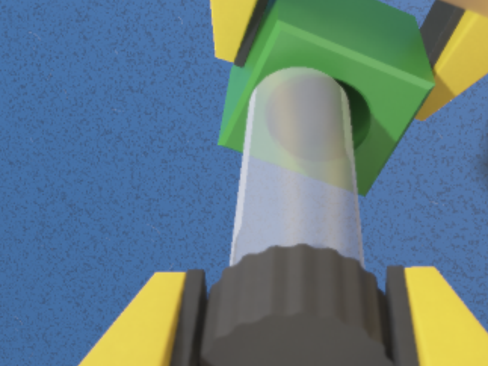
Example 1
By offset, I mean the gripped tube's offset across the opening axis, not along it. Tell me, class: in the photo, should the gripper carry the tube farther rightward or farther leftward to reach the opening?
It should carry it farther rightward.
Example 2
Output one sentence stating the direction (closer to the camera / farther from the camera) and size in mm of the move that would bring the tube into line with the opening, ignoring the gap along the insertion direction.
Move it 6 mm farther from the camera.
